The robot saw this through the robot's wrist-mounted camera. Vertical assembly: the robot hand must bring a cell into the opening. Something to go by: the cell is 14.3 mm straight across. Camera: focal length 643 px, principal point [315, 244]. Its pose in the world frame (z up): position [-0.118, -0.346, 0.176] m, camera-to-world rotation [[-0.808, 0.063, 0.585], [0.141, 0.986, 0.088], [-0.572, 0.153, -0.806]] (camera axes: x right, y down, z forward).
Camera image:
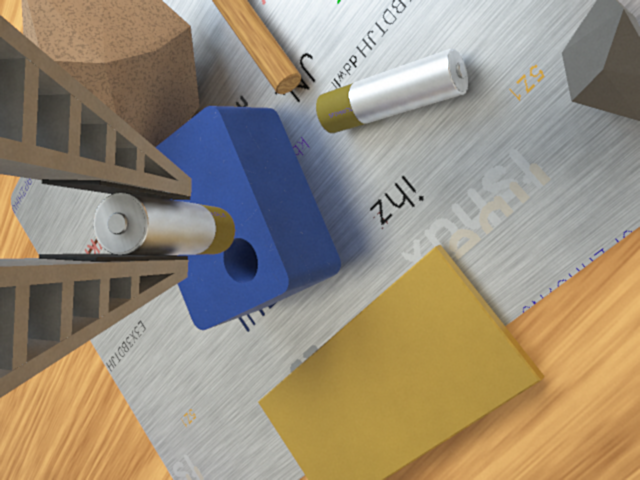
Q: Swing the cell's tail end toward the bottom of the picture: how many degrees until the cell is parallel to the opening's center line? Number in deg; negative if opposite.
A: 6
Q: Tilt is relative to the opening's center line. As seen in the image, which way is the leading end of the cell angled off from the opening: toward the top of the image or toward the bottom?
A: bottom
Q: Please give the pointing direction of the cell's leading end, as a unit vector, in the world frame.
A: [0.34, 0.13, -0.93]
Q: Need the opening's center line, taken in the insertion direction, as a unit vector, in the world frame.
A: [0.00, 0.00, -1.00]
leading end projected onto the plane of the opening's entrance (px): [270, 219]
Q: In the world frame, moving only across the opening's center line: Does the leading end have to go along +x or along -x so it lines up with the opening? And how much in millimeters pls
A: 16.5 mm +x
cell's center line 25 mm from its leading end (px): [173, 227]
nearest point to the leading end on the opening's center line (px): [183, 275]
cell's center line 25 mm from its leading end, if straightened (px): [148, 243]
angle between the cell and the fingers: 0°
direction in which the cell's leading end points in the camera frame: [0.27, 0.01, 0.96]
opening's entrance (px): [240, 260]
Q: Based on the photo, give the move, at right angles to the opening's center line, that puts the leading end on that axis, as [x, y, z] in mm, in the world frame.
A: [16.5, 13.2, 0.0]
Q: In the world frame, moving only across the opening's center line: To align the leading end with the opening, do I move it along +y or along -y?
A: +y
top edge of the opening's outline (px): [235, 238]
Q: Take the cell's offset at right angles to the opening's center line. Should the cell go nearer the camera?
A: No
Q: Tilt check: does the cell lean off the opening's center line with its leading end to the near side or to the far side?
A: far side
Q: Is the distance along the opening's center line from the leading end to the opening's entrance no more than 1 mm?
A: no
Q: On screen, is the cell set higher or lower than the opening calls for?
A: higher
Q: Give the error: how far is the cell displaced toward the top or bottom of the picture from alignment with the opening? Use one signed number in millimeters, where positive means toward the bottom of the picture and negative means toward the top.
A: -11.4 mm
